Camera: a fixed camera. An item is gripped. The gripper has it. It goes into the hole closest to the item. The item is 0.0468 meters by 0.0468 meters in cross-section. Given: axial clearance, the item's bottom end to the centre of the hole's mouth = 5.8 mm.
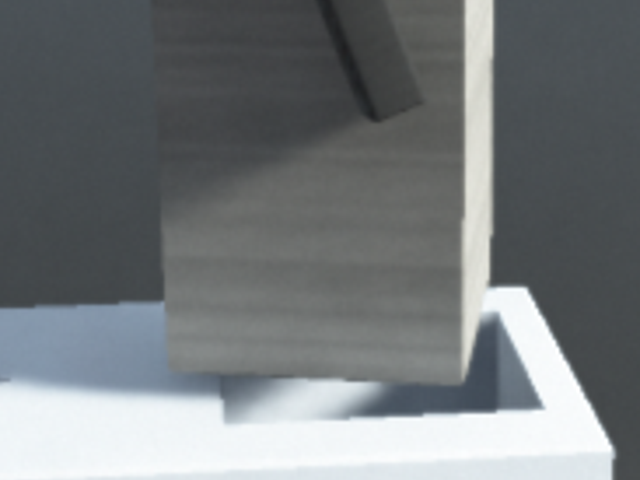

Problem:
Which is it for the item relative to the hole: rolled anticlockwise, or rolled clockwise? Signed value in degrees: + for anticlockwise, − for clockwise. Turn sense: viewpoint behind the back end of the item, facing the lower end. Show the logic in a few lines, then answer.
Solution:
Across its lower end, its midline runs from [204, 319] to [472, 331]
Matched to the hole, that would run from [201, 331] to [471, 318]
So it's rolled about 13° clockwise
Answer: -13
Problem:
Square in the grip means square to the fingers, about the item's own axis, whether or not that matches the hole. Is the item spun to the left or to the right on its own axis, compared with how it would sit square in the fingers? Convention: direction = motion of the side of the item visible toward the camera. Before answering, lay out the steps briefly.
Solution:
Across its lower end, its midline runs from [204, 319] to [472, 331]
Square in the fingers, that would run from [203, 337] to [468, 312]
So it's rolled about 20° to the left
Answer: left
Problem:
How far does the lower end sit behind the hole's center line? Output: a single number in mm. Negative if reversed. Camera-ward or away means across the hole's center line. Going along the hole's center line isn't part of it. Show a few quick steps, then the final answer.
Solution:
Lower end at [337, 324], hole at [370, 363]
Gap along the axis ≈ 5.8 mm
Pushed straight in, it lands at [338, 358]
Its miss has a component of 6.3 px away from the viewer
Scale that way ≈ 2.0 px/mm
Offset = 6.3 / 2.0 = 3.2 mm
Answer: 3.2
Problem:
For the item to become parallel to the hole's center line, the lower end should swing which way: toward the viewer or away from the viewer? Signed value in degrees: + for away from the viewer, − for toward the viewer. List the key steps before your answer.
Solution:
If it were straight, the item would be seen about 72° from end-on
It's seen about 68° from end-on
Its back end leans 72 - 68 = 4° toward the viewer, so its lower end points away from the viewer
Answer: -4
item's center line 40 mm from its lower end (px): [334, 93]
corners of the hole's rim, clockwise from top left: [215, 322], [498, 310], [546, 410], [223, 425]
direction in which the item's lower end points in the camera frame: [0.00, 0.94, 0.34]
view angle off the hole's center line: 70°
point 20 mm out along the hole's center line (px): [369, 248]
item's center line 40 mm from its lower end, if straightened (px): [333, 89]
